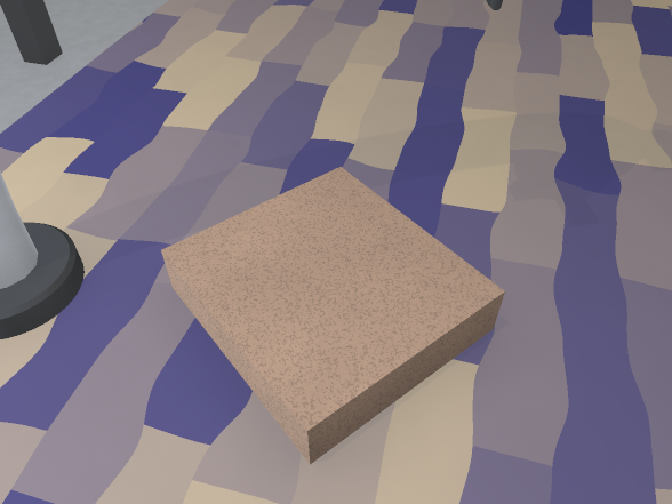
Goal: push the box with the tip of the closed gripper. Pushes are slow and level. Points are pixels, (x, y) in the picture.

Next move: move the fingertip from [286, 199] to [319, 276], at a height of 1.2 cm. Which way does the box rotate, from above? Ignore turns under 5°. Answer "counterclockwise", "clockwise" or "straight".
straight
